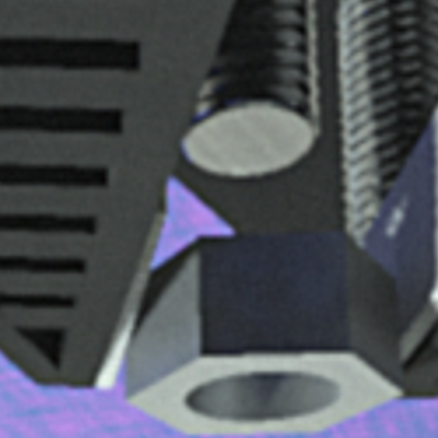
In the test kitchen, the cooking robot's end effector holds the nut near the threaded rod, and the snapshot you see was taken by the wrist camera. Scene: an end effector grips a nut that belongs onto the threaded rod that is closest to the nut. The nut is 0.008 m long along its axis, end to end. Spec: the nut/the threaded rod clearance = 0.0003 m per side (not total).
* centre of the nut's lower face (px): [258, 281]
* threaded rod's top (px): [248, 142]
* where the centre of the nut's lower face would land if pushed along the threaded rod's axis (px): [254, 120]
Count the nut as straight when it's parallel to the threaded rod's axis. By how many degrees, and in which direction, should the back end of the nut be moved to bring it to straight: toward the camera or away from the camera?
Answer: 3°, toward the camera
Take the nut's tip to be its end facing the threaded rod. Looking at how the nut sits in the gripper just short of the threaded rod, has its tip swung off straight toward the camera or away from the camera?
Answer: Its tip has swung 3° toward the camera.
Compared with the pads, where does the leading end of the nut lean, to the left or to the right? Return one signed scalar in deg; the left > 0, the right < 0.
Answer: 1
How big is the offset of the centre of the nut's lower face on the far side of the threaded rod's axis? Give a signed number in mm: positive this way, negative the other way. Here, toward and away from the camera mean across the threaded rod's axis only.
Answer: -2.9
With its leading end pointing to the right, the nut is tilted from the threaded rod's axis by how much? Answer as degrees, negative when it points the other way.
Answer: -1
